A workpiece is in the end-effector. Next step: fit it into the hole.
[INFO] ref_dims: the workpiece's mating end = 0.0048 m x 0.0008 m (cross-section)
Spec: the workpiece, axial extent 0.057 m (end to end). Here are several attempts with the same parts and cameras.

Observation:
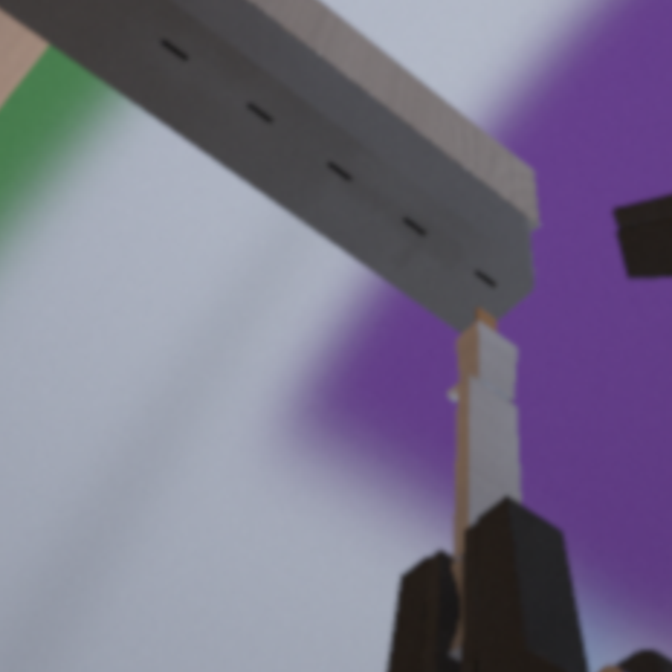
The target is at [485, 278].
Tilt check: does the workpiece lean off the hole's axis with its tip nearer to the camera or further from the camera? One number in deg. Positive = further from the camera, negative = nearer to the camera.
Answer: 0

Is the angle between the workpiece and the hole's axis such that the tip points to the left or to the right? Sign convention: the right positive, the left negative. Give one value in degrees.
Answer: 0

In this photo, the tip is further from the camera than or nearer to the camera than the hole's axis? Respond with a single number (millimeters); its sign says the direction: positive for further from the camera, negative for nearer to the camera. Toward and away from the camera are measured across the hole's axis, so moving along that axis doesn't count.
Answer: 0

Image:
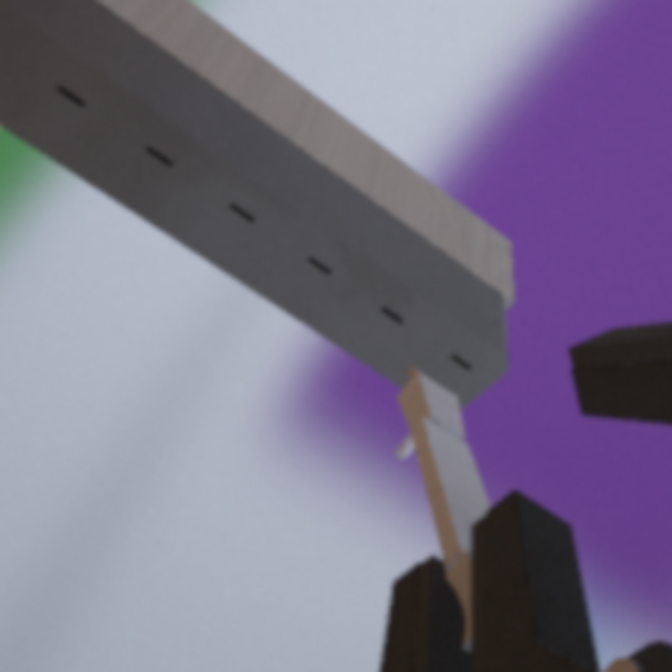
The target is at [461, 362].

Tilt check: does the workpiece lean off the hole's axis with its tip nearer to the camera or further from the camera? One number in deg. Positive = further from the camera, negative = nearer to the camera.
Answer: 14

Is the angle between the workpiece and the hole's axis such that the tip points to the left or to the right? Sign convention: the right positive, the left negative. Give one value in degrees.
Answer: -12

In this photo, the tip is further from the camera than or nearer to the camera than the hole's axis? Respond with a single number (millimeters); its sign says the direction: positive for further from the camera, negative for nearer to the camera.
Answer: -7

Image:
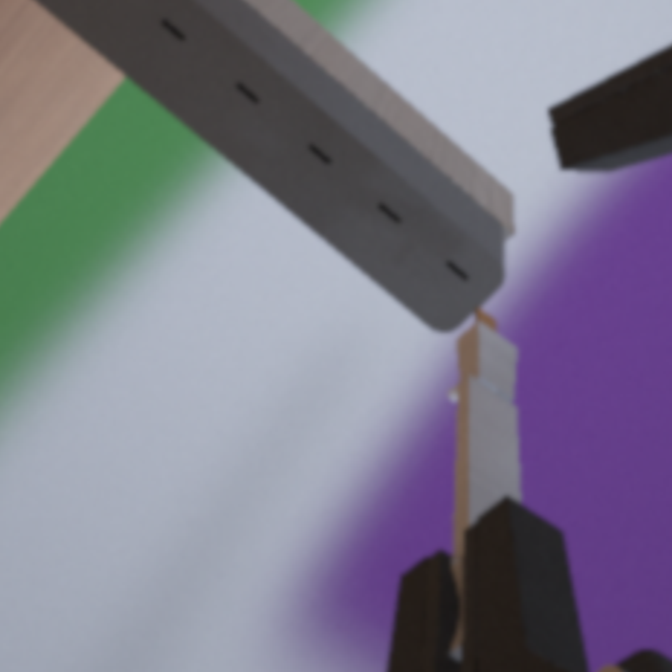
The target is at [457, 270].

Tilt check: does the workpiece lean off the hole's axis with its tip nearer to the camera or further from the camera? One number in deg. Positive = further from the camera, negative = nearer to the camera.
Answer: -10

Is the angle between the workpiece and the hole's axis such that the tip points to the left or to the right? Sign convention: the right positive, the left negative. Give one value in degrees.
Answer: -3

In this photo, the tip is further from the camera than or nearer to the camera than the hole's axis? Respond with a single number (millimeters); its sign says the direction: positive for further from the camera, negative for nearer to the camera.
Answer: 0

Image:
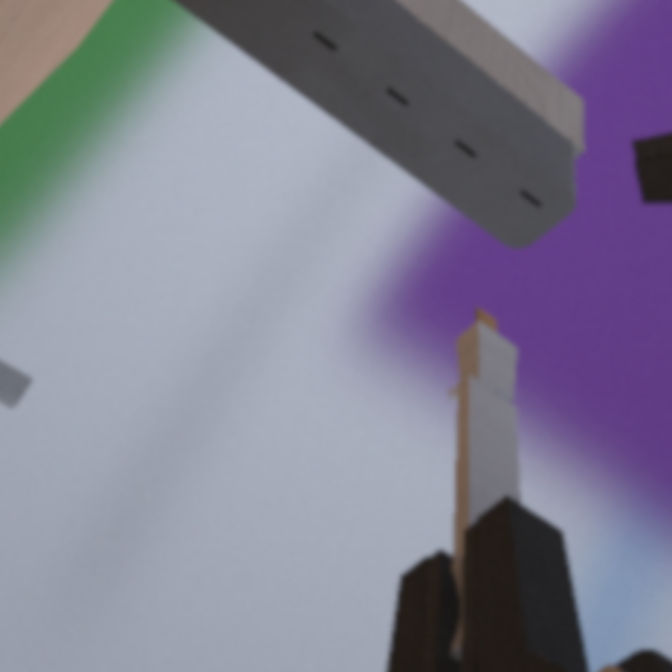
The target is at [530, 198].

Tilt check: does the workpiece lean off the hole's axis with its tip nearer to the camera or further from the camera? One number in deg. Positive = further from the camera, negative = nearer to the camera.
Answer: 5

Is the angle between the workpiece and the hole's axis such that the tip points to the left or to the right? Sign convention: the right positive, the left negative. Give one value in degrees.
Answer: -5

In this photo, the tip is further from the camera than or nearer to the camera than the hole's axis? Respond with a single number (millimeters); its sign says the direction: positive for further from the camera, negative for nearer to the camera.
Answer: 4

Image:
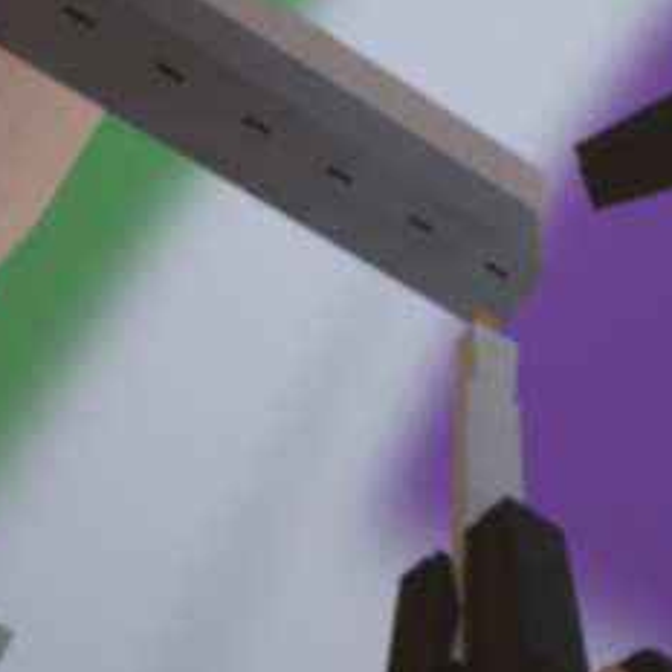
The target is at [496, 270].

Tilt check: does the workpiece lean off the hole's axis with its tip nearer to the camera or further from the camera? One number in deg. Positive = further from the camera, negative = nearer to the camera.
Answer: -4

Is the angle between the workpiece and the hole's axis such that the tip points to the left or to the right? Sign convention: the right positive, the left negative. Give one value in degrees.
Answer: 0

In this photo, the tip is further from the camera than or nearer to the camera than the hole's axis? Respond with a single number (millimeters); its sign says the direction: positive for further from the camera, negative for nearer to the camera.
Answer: 1

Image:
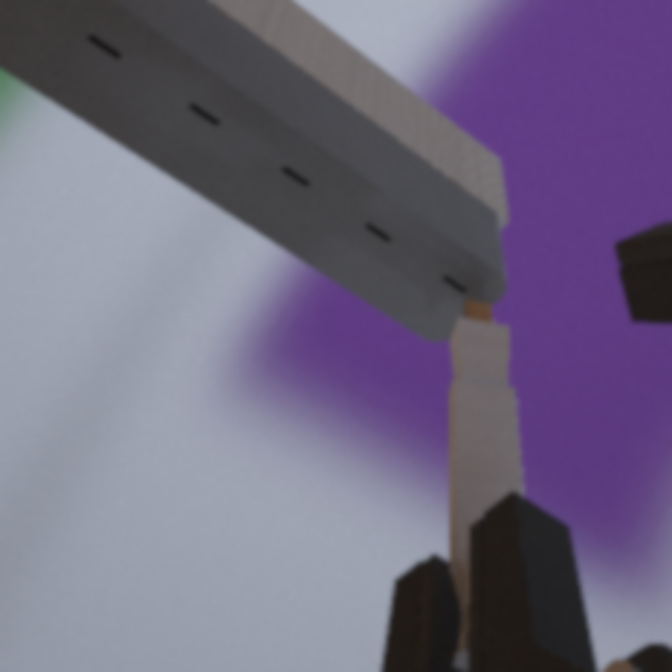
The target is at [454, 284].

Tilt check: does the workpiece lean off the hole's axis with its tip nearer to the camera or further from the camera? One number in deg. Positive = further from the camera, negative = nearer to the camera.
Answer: 0

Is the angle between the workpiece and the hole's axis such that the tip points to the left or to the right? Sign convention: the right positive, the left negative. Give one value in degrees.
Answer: 2

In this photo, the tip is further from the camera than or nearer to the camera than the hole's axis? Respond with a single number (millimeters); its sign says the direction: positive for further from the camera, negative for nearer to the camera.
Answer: 4

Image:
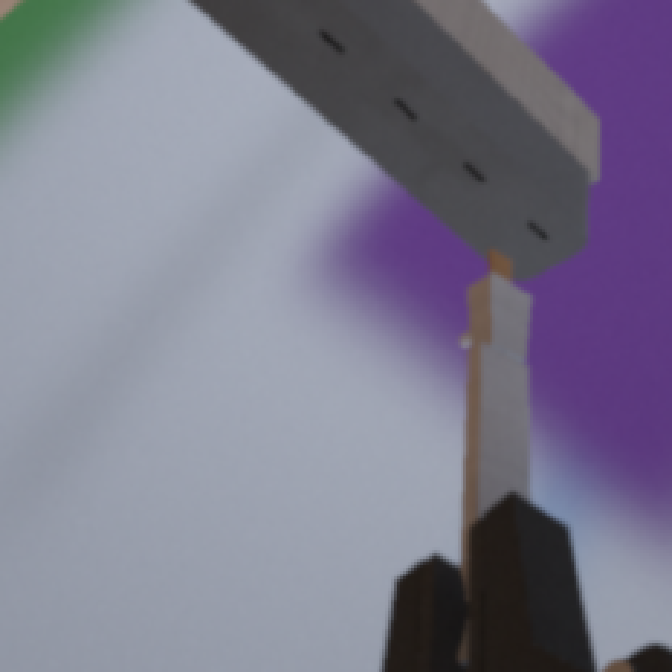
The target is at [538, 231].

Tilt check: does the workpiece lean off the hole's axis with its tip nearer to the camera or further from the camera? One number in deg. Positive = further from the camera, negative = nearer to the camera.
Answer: -9

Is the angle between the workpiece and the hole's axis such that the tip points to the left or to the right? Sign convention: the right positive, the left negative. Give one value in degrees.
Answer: -6

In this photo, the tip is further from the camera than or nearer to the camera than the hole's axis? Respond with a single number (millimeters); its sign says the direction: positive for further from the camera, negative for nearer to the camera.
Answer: -6

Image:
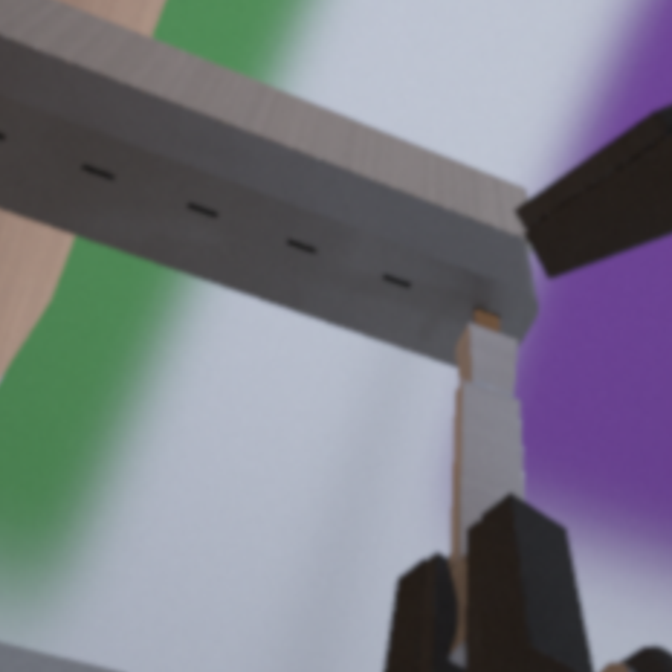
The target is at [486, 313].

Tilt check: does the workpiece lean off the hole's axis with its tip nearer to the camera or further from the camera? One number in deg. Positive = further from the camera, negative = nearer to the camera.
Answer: -3

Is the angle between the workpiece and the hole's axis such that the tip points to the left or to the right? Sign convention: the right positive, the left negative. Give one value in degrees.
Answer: 3

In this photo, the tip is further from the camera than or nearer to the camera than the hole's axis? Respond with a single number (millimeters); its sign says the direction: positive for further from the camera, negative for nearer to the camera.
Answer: 0
